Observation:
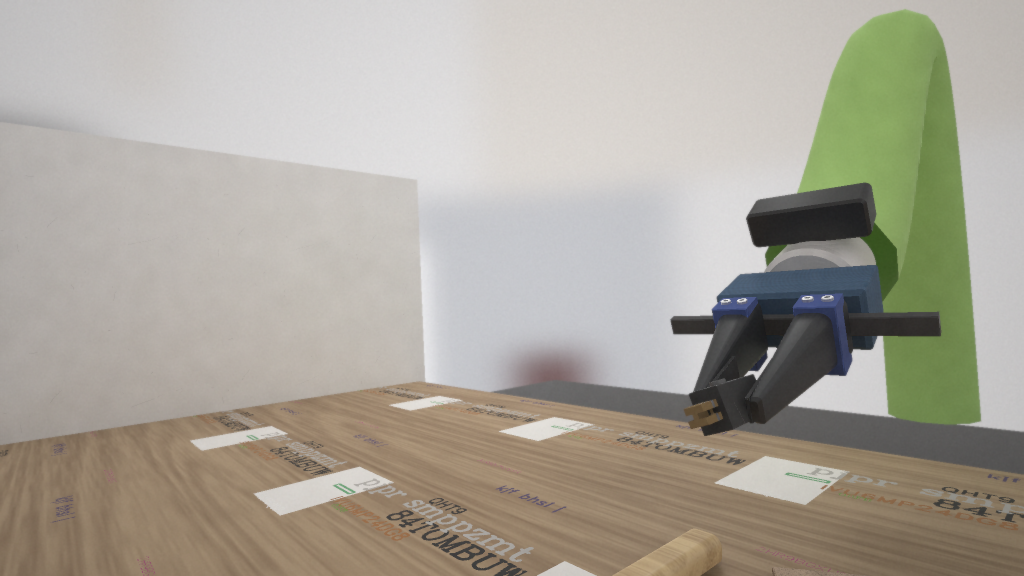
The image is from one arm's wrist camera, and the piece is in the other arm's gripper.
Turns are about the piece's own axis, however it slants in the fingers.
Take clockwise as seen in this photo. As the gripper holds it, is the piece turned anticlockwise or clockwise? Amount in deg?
anticlockwise, 19.6°
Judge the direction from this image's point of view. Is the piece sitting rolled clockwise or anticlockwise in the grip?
anticlockwise
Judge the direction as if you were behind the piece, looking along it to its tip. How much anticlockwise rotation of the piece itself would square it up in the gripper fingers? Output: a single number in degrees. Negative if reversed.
+19.6
